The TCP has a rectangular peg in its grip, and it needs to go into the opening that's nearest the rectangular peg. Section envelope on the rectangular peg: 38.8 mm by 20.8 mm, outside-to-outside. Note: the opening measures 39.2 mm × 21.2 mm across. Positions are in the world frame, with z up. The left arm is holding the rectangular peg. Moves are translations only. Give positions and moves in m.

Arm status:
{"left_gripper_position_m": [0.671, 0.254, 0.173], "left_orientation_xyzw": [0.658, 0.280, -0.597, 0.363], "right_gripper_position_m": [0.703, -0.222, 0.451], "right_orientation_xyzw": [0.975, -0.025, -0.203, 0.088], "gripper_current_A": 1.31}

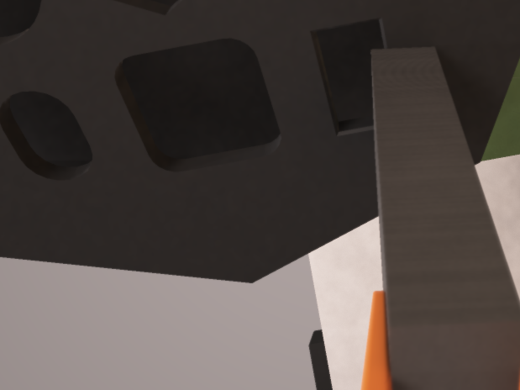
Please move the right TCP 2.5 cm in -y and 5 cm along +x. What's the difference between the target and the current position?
[0.050, -0.025, 0.000]
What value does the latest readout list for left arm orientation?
[0.658, 0.280, -0.597, 0.363]
